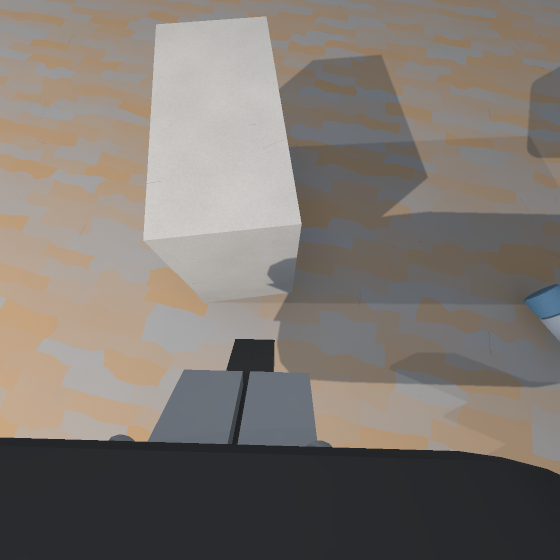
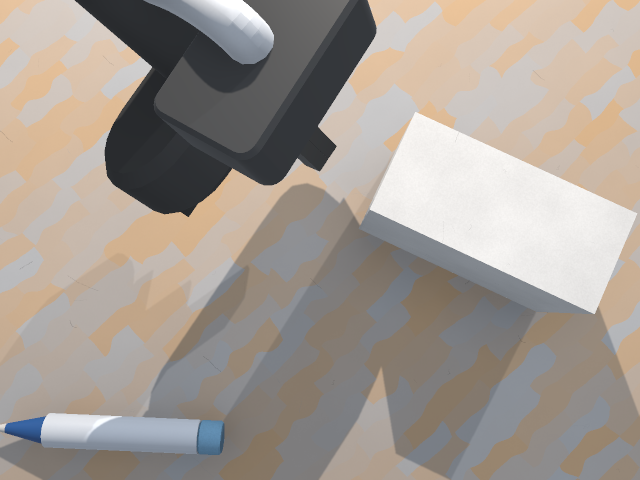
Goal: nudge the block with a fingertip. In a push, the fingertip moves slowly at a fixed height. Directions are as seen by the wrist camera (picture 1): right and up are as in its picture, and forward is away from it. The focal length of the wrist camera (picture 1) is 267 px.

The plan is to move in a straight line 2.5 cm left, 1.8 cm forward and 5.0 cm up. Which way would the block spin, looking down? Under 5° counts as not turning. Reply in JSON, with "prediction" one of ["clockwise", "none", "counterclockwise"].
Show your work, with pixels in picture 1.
The push goes from (255, 349) to (204, 232).
In picture 1, it goes mostly up.
The center of mass is at (232, 175). Projected to the push's height, it's at (233, 179).
The push's line passes left of the center of mass.
Pushing up, left of the center of mass, turns it clockwise.
Answer: {"prediction": "clockwise"}
